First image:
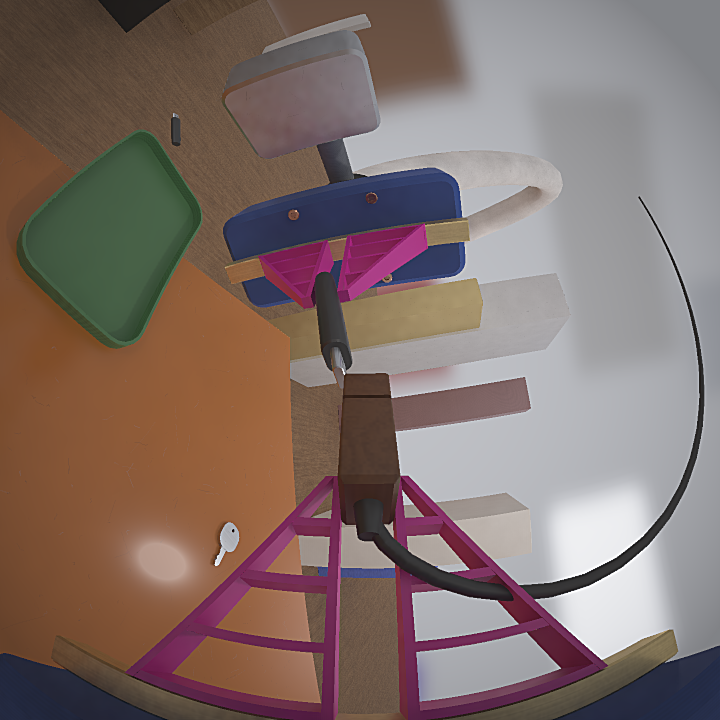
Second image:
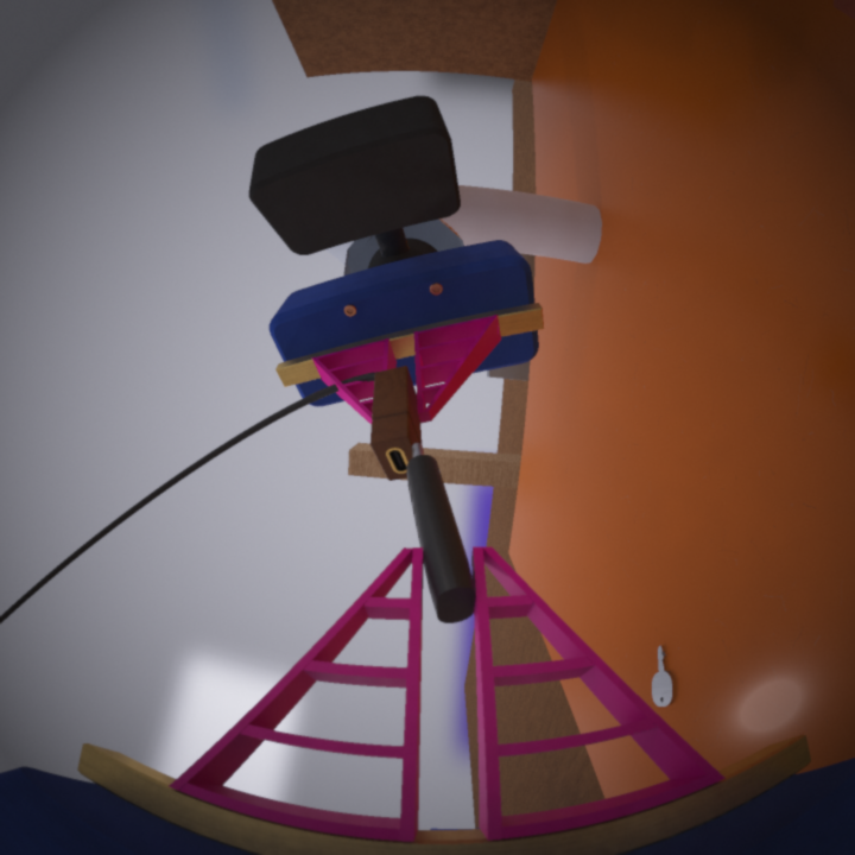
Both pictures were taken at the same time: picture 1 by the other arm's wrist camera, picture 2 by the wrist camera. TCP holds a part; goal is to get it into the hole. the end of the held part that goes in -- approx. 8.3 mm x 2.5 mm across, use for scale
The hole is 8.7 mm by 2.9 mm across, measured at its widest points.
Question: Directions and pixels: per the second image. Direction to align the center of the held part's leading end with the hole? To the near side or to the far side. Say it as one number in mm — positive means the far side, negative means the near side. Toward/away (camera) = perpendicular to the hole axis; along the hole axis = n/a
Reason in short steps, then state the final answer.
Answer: The second image: tip at [418, 456], hole at [398, 460]
The first image: tip at [340, 378], hole at [366, 399]
Let g be the gap along the axis, d the offset away from the second image's camera, and s the offset to the right in the second image
s ≈ 4.8 mm
In the second image it looks -0.9 mm out along the axis: 0.77 g + 0.64 d - 0.02 s = -0.9
In the first image it looks 5.1 mm out along the axis: 0.64 g - 0.75 d - 0.17 s = 5.1
Solving: g = 3.2 mm, d = -5.1 mm
So: +5.1
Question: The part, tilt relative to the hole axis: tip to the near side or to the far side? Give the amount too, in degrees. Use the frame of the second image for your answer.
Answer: far side, 15°
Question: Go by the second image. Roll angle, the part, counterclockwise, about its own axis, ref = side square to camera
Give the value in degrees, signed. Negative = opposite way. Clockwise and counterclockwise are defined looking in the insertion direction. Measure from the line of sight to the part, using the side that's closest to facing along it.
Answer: -8
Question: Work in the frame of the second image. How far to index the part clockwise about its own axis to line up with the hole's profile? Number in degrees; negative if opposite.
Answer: -12
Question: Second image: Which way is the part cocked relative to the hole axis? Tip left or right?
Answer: left
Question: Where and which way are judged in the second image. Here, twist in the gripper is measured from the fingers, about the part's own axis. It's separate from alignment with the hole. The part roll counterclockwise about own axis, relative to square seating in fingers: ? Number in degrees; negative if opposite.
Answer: +1
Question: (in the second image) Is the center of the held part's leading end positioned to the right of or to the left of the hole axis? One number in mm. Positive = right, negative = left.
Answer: +4.8
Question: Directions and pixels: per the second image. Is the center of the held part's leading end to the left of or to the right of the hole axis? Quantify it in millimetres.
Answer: right, 4.8 mm
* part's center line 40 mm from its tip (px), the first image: [326, 287]
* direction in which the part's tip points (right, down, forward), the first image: [0.16, 0.70, -0.69]
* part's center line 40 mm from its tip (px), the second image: [454, 598]
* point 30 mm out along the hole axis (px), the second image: [399, 572]
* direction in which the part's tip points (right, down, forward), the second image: [-0.16, -0.51, 0.85]
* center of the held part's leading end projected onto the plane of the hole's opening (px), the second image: [417, 446]
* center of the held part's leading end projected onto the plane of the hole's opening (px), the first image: [340, 386]
